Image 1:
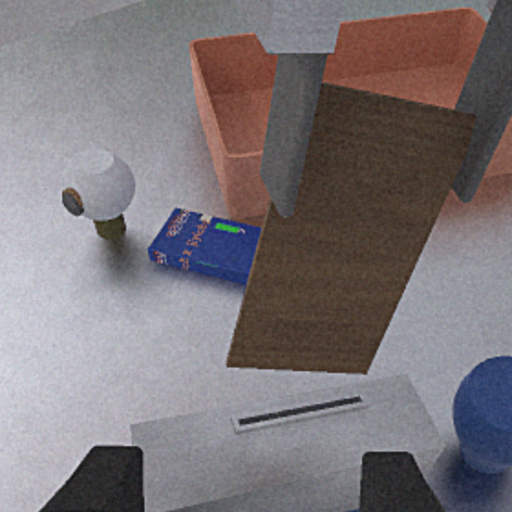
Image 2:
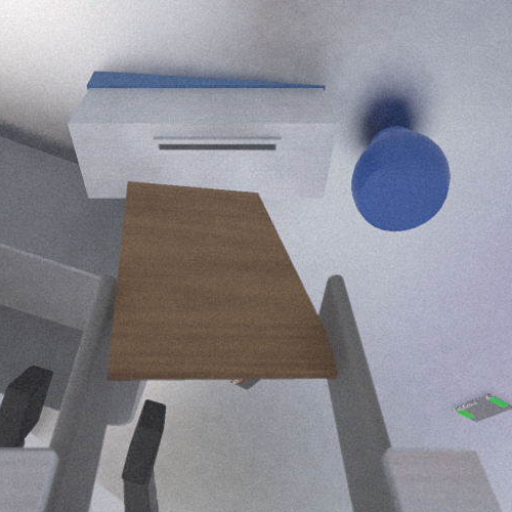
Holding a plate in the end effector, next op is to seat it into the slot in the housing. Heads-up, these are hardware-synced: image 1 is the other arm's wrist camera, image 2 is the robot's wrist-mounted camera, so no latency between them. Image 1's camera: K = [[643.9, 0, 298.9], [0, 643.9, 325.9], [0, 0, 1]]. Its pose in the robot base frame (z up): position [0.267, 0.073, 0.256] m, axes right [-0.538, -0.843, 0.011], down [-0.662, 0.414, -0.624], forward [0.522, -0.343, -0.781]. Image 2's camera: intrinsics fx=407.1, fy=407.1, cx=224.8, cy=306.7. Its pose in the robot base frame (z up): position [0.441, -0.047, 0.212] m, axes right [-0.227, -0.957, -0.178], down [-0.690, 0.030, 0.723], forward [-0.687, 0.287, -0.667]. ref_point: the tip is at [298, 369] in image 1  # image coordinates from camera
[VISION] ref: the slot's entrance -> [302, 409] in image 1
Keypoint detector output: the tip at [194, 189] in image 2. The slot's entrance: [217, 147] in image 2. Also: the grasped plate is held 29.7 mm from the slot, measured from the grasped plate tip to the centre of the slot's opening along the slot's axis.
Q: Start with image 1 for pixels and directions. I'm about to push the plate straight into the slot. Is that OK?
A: Not yet. Tilt the plate's rear end 2.6° to the left and 10.9° nearer to the camera, pivoting on its tip. Turn it 9.3° anticlockwise, as seen from its rear end. Shift the plate 5.7 mm to the right and 6.3 mm further from the camera. Then push it straight in.

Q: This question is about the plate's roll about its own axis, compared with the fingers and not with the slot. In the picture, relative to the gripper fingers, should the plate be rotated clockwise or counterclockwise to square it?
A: It should be rotated counterclockwise.

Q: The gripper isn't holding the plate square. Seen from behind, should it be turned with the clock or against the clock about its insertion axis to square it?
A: It should be turned against the clock.
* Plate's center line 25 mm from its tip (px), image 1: [319, 310]
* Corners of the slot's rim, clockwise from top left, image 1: [238, 419], [360, 395], [363, 401], [240, 425]
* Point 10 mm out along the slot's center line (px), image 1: [307, 394]
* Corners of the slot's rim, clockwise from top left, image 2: [158, 144], [276, 144], [275, 150], [159, 150]
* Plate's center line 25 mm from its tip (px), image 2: [201, 221]
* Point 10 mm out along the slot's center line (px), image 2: [217, 159]
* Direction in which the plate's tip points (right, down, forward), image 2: [-0.14, -0.63, 0.76]
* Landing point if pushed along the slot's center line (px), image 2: [198, 152]
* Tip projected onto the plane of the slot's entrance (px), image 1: [283, 418]

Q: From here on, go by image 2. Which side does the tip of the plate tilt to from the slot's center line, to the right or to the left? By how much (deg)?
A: Left, 7.4°

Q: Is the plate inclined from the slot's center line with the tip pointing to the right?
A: No

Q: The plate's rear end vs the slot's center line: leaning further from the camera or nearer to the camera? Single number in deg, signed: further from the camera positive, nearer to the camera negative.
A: -8.4

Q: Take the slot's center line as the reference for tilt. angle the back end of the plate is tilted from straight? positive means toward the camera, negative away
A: +8.4°
